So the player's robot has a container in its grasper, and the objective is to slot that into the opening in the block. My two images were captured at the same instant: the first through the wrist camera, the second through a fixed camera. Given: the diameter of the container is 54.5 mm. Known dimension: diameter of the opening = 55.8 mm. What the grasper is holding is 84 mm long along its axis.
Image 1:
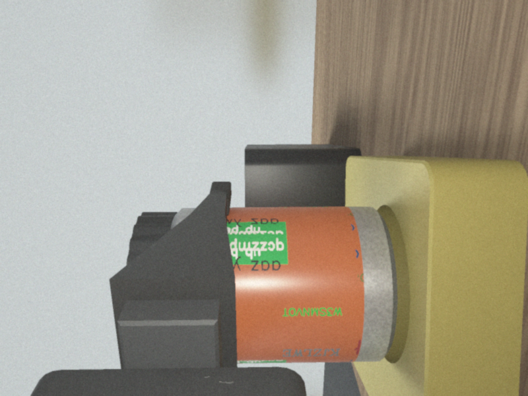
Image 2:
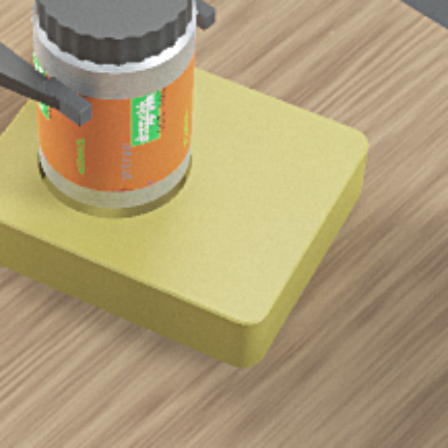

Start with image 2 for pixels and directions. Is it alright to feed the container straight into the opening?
Yes. It's lined up and straight, so slide it straight in.
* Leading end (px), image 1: (376, 281)
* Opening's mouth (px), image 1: (385, 281)
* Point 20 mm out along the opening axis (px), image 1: (329, 282)
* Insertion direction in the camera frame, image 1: [1.00, -0.01, 0.02]
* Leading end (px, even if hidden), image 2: (115, 153)
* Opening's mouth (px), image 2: (114, 158)
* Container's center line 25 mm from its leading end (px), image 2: (114, 105)
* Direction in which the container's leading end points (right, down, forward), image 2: [0.00, 0.60, 0.80]
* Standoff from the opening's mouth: 3.0 mm
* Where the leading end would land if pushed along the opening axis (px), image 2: (115, 159)
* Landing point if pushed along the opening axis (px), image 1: (385, 281)
